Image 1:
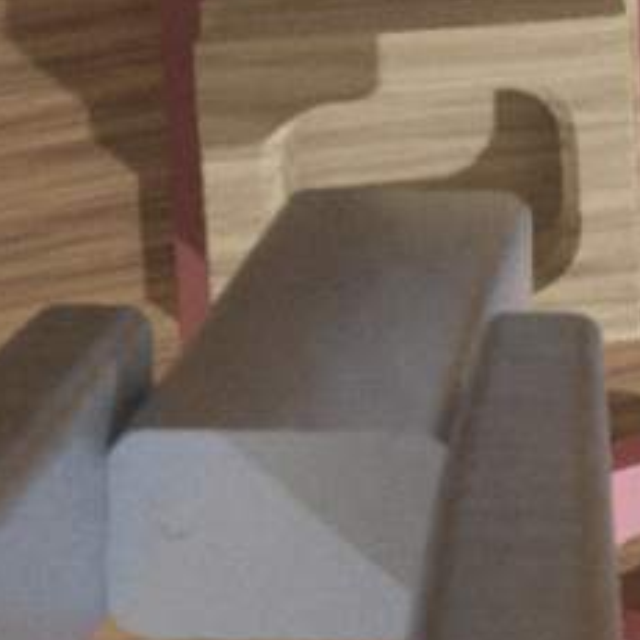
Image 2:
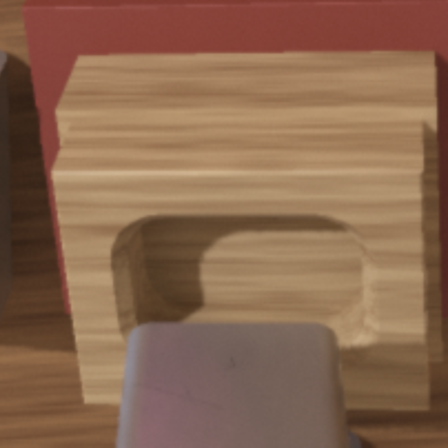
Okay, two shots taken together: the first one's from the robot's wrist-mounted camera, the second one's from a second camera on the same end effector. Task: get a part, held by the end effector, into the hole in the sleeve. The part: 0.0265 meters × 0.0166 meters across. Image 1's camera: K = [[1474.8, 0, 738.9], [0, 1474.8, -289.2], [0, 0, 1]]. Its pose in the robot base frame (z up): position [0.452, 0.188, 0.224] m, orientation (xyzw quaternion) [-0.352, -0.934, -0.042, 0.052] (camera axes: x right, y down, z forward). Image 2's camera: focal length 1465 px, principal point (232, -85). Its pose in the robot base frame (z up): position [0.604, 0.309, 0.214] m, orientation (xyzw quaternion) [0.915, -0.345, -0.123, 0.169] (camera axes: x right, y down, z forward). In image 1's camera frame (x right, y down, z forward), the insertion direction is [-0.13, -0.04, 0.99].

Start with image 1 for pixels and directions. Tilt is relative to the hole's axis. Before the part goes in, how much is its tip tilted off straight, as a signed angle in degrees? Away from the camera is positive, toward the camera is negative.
-4°
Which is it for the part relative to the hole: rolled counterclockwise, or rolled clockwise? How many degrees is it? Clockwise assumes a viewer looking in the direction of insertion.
clockwise, 4°
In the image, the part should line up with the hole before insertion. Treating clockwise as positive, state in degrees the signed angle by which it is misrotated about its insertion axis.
+4°
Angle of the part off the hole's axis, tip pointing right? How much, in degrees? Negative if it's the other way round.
6
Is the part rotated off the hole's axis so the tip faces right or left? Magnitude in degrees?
right, 6°
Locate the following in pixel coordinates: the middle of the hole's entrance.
(423, 196)
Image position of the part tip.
(405, 266)
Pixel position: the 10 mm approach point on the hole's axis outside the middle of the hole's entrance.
(415, 229)
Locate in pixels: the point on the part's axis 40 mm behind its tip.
(299, 499)
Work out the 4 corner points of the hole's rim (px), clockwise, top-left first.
(274, 113), (557, 89), (567, 276), (286, 304)
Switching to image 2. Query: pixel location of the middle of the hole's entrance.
(244, 295)
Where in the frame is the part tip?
(232, 376)
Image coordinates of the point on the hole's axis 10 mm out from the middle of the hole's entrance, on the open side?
(236, 343)
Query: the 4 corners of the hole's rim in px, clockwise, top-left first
(120, 226), (359, 226), (366, 362), (136, 359)
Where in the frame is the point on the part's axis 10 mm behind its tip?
(232, 430)
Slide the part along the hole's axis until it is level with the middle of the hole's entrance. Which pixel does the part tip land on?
(246, 289)
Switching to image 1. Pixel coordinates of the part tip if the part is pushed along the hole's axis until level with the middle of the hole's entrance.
(420, 203)
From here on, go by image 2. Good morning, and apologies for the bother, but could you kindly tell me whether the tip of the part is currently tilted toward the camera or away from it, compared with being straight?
Away
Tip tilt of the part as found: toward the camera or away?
As found, the tip is tilted 3° away from the camera.
